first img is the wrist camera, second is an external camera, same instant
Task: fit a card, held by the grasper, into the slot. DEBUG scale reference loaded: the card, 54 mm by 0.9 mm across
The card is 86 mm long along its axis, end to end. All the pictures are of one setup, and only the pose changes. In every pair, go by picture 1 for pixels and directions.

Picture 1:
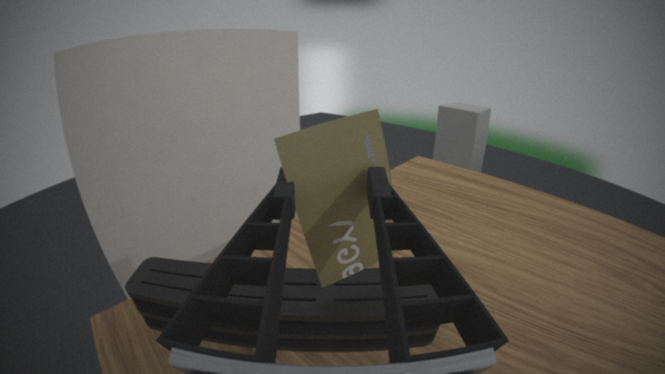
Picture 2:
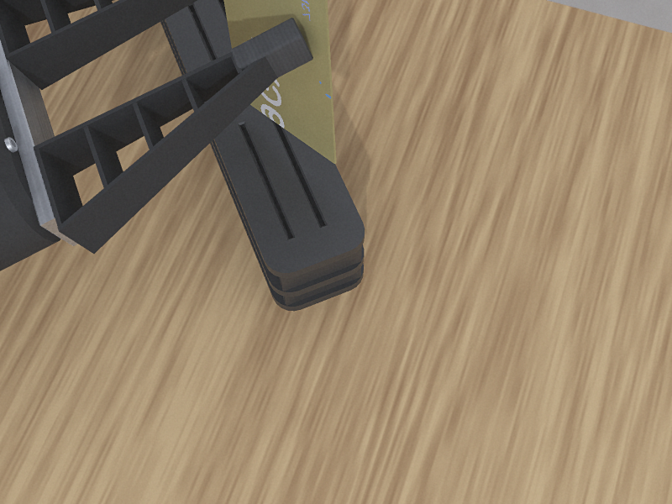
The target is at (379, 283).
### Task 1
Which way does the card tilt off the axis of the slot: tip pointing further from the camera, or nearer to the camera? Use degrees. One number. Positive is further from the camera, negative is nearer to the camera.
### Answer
-2
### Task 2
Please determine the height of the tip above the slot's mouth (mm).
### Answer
12.2 mm

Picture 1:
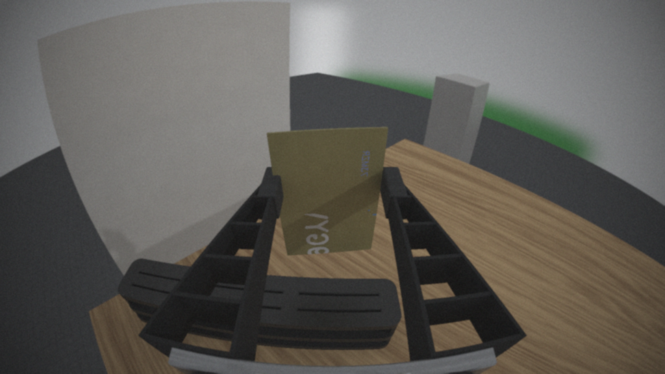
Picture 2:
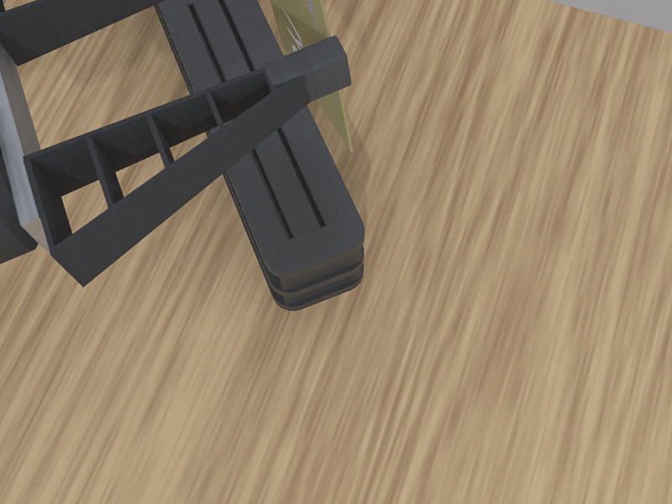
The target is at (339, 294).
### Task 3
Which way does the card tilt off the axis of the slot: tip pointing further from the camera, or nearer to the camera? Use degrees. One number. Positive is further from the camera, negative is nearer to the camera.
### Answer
6
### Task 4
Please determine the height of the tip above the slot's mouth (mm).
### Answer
29.0 mm

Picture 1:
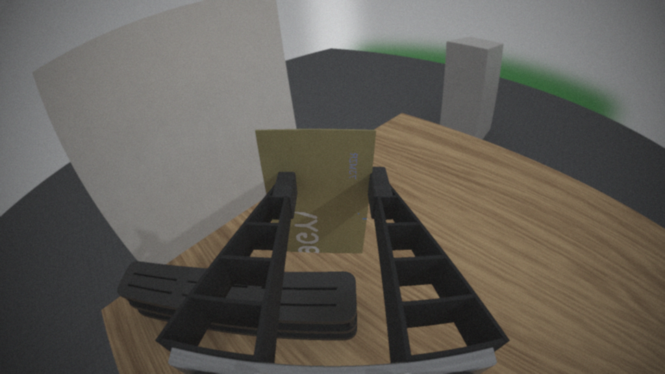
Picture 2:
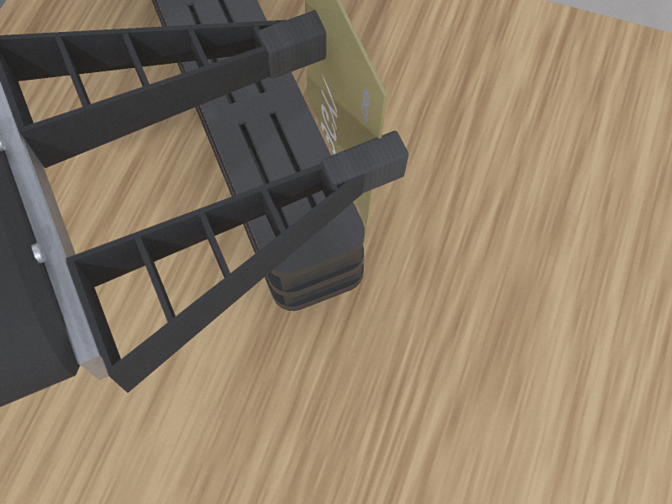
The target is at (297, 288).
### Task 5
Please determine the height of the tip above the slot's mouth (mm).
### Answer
29.3 mm

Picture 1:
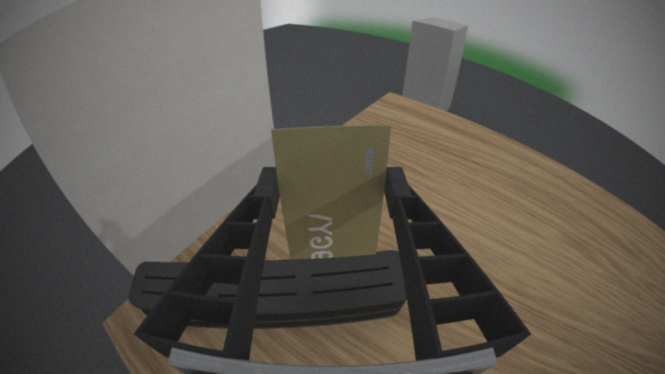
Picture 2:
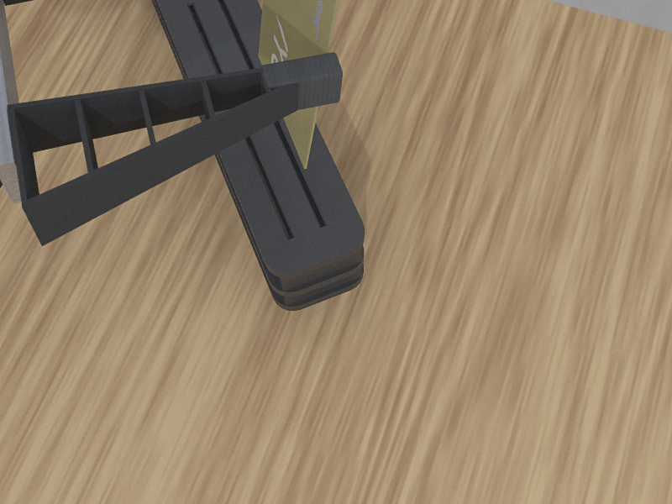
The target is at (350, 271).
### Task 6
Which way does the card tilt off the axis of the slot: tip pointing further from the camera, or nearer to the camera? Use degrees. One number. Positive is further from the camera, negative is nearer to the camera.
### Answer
-10
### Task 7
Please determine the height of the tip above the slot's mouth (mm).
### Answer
22.1 mm
